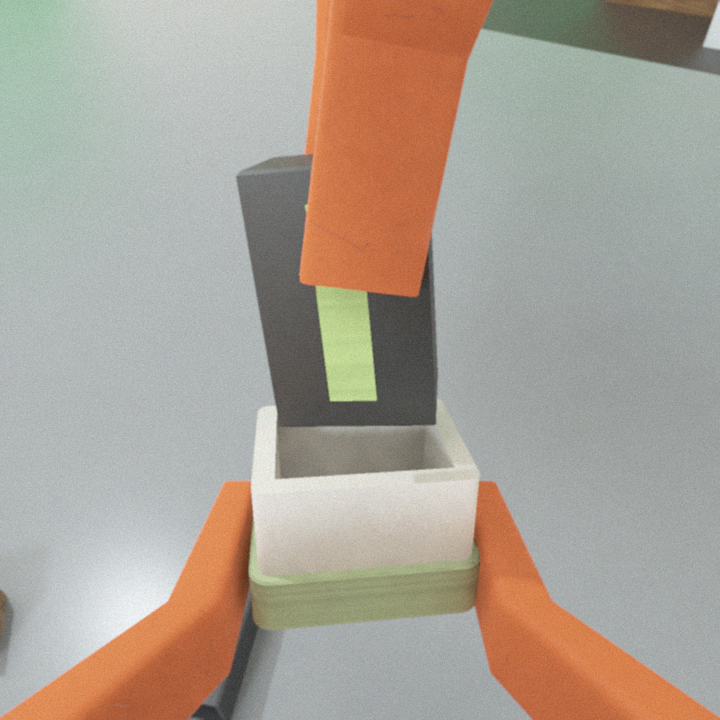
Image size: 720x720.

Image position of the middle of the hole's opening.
(358, 439)

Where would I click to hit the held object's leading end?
(363, 400)

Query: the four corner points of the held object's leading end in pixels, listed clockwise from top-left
(305, 380), (435, 377), (433, 425), (283, 427)

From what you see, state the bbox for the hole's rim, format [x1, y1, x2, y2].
[274, 406, 455, 479]

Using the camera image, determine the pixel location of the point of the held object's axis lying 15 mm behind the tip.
(355, 320)

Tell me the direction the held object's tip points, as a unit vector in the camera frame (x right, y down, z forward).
[0.09, 0.91, 0.41]

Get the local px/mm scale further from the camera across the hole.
3.1

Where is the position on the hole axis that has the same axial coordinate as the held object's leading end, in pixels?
(358, 418)

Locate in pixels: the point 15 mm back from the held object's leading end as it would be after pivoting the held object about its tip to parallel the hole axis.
(363, 319)

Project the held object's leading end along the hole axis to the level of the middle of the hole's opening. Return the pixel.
(363, 420)

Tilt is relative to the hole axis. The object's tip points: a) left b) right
b

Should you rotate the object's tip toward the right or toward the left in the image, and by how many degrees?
Toward the left, 5.4°

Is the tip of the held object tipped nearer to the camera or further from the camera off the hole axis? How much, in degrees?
Further, 1.0°

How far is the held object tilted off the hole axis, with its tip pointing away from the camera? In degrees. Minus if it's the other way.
1.0

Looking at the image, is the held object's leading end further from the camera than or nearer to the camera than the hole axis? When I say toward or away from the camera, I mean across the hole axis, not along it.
Further

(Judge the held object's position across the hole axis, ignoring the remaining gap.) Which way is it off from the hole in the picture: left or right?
Right

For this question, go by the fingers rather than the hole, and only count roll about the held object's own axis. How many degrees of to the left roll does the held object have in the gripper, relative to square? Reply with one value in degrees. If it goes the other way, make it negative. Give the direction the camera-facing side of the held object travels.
14.3

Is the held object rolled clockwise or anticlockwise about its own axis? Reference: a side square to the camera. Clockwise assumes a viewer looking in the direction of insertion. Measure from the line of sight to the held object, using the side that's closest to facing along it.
Clockwise

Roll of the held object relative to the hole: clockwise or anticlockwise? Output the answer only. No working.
Clockwise

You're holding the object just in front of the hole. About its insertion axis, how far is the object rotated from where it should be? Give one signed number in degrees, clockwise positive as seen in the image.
+14.3°
